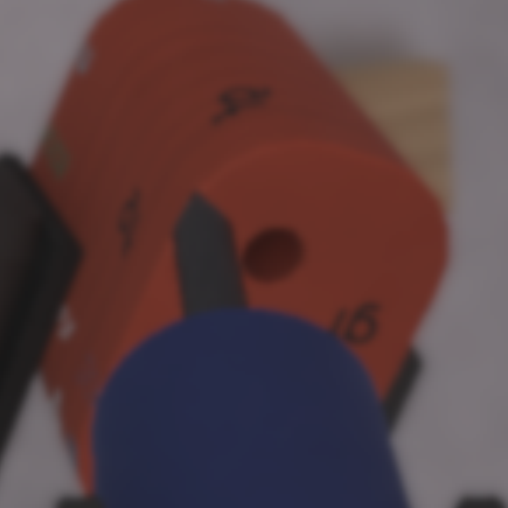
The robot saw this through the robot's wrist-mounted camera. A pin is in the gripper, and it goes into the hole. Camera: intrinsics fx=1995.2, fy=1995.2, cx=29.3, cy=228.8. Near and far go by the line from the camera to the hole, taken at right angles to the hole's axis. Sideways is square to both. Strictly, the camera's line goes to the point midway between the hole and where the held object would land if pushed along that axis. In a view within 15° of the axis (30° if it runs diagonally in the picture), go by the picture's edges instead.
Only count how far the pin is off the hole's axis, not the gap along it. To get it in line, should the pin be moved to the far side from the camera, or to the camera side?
To the far side from the camera, 7.4 mm.

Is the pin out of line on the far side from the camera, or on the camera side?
On the camera side, 7.4 mm.

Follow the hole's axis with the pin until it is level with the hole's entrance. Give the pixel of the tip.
(183,173)

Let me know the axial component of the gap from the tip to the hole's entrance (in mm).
2.5

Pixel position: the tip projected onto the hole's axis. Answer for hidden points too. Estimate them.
(287,279)

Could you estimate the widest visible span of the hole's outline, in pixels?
64

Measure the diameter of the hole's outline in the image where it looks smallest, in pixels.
53

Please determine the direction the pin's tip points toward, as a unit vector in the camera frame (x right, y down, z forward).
[0.00, -0.46, 0.89]

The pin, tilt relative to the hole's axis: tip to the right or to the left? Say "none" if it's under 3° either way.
Right

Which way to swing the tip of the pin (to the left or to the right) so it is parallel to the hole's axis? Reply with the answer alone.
Left

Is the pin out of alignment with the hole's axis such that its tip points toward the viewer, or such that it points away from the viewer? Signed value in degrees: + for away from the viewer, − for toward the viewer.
5.8

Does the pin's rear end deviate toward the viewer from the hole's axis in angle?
Yes

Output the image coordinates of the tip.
(196,194)

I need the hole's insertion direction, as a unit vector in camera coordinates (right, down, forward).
[-0.19, -0.45, 0.87]

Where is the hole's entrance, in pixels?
(273,257)

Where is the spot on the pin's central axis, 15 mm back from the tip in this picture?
(221,343)
